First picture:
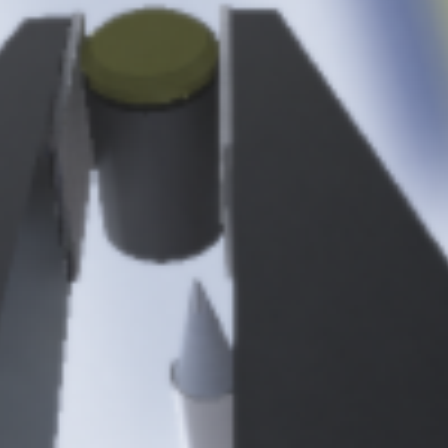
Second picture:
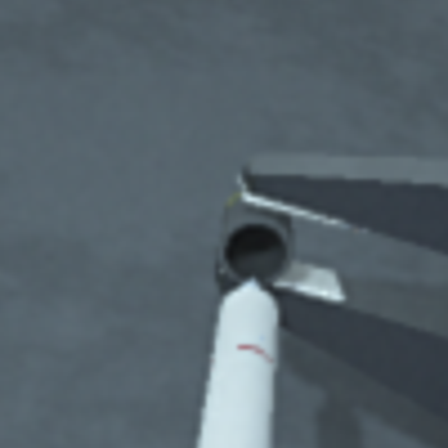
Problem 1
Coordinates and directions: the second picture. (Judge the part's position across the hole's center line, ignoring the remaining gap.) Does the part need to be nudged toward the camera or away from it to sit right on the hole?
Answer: Toward it
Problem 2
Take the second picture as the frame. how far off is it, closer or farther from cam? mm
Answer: farther, 3.0 mm
